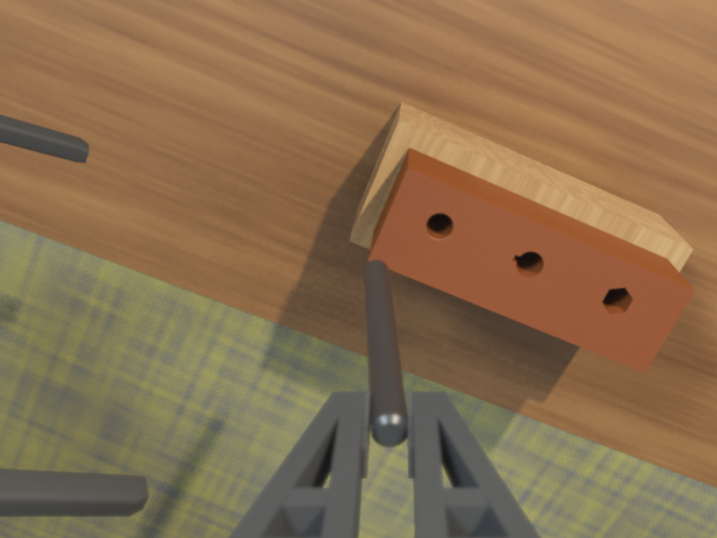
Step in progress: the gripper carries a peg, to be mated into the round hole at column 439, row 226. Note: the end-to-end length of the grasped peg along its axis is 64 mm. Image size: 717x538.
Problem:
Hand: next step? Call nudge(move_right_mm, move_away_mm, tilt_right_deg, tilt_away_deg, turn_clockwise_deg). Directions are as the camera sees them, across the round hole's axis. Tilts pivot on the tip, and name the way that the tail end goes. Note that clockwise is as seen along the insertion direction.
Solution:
nudge(13.6, -3.3, -5, -1, 0)

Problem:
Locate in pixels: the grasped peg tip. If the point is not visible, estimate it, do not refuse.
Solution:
(376, 270)

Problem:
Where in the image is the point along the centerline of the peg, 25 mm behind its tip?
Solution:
(380, 319)

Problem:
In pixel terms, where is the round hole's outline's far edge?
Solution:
(439, 239)

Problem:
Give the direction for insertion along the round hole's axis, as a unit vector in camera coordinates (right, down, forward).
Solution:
[0.02, -0.41, 0.91]

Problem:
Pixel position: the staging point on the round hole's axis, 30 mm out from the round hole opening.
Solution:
(443, 269)

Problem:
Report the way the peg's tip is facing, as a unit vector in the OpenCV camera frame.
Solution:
[-0.06, -0.43, 0.90]

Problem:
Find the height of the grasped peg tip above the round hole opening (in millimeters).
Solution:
22.6 mm

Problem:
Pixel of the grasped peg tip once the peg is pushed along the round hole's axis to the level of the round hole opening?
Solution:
(380, 237)

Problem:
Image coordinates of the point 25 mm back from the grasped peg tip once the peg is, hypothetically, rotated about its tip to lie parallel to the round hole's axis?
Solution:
(369, 316)
